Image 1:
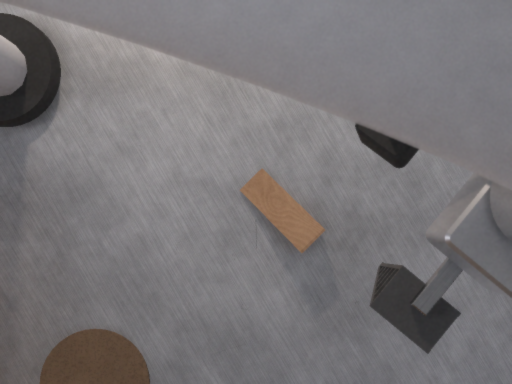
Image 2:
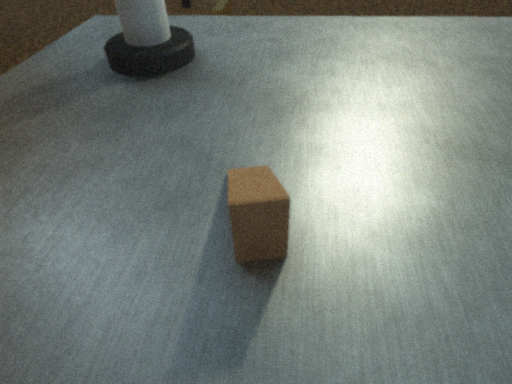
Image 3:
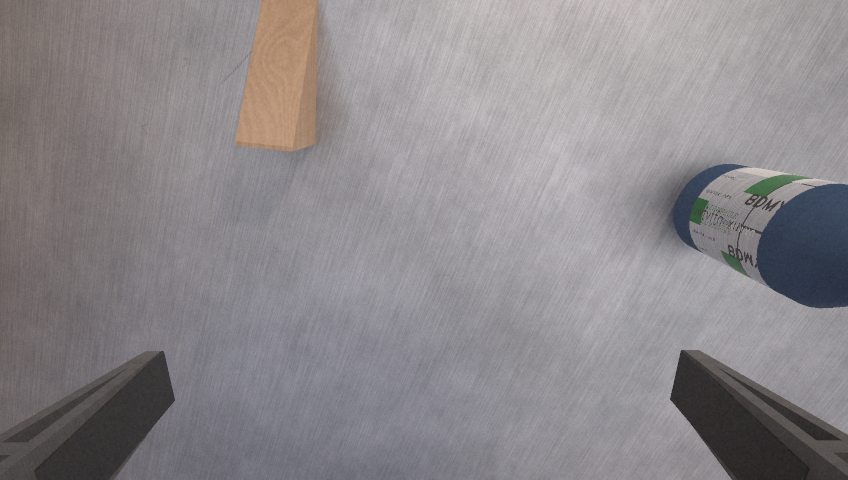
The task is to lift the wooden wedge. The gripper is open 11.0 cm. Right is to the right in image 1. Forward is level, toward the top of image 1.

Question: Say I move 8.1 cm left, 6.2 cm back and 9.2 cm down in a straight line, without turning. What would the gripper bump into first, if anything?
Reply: Nothing
